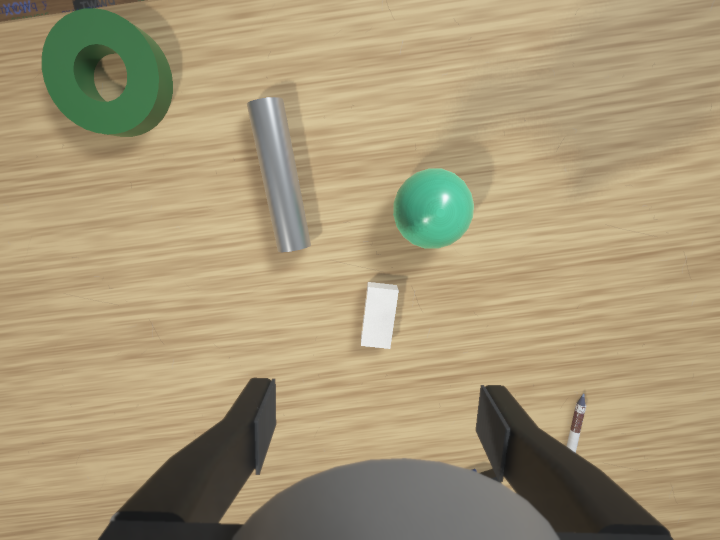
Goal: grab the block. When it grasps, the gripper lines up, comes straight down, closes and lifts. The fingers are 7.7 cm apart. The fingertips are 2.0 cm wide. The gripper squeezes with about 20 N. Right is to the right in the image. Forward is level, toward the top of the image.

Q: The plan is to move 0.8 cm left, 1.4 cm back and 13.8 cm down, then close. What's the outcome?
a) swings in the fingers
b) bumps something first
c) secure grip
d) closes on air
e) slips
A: c

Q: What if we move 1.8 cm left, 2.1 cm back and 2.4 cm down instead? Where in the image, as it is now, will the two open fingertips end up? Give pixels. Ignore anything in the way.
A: [249, 413] and [419, 418]

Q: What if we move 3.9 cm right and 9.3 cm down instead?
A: [370, 317] and [497, 321]

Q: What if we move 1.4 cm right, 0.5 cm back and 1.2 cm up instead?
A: [309, 434] and [525, 440]

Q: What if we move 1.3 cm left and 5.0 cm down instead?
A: [271, 347] and [424, 352]
